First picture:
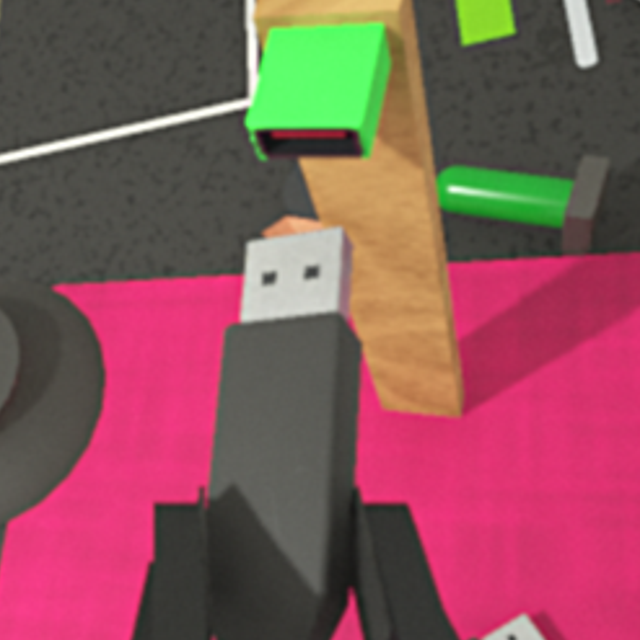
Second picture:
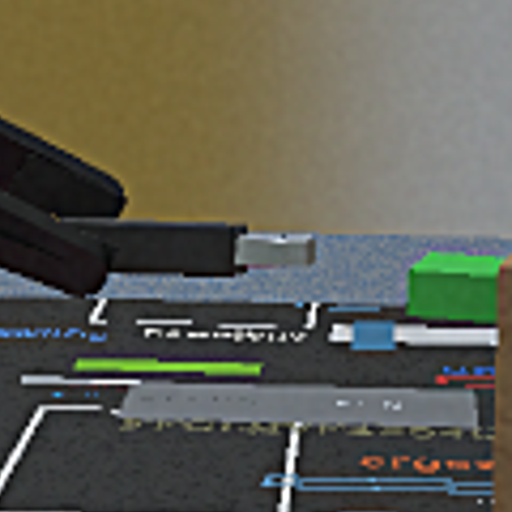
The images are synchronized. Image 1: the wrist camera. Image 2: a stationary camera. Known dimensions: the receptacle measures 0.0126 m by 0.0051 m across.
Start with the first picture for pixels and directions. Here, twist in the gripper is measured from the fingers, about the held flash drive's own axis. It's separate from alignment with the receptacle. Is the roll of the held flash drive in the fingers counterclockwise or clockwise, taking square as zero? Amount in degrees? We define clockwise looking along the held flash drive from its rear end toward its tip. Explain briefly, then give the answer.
Across its tip, its midline runs from (254, 249) to (348, 234)
Square in the fingers, that would run from (250, 237) to (349, 247)
So it's rolled about 29° counterclockwise
So: 29° counterclockwise
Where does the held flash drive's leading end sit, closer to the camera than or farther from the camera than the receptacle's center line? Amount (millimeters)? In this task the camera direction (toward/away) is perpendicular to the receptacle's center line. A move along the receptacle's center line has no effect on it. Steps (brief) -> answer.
The first picture: tip at (300, 242), receptacle at (307, 143)
The second picture: tip at (310, 252), receptacle at (417, 283)
Let g be the gap along the axis, d the offset away from the first picture's camera, and s the offset to the right in the first picture
s ≈ 1.9 mm
In the first picture it looks 11.4 mm out along the axis: 0.82 g + 0.57 d = 11.4
In the second picture it looks -3.7 mm across the axis (down is positive): 0.86 d + 0.52 s = -3.7
Solving: g = 17.7 mm, d = -5.5 mm
So: 5.5 mm closer
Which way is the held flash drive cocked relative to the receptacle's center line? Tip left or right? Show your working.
Tip at (300, 242)
30 mm back along its center line: (282, 478)
If it were straight, that would be at (246, 474)
The difference has a component of 35.7 px right
At about 9.03 px/mm, that's 35.7 / 9.03 = 4.0 mm
Its rear end leans asin(4.0 / 30) = 8° that way, so its tip points left
So: Left
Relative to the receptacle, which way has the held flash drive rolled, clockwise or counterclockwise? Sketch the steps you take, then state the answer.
Across its tip, its midline runs from (254, 249) to (348, 234)
Matched to the receptacle, that would run from (252, 246) to (350, 238)
So it's rolled about 9° counterclockwise
So: Counterclockwise
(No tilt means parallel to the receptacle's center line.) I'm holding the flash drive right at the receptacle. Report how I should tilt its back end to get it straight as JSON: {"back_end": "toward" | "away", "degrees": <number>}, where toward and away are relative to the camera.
{"back_end": "away", "degrees": 2}
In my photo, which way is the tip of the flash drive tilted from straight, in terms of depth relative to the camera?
Away from the camera
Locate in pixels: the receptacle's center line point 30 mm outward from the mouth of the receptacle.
(259, 347)
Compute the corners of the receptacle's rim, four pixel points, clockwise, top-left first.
(257, 131), (352, 130), (358, 155), (266, 154)
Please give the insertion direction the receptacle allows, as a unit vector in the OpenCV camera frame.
[0.25, -0.93, 0.28]
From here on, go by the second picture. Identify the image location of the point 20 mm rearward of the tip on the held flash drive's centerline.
(194, 248)
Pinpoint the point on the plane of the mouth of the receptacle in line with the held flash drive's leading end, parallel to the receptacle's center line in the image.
(412, 260)
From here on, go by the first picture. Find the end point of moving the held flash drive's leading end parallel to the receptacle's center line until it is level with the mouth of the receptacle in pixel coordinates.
(328, 120)
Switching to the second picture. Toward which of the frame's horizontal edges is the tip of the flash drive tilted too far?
Toward the top edge
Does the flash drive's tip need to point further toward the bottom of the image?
Yes
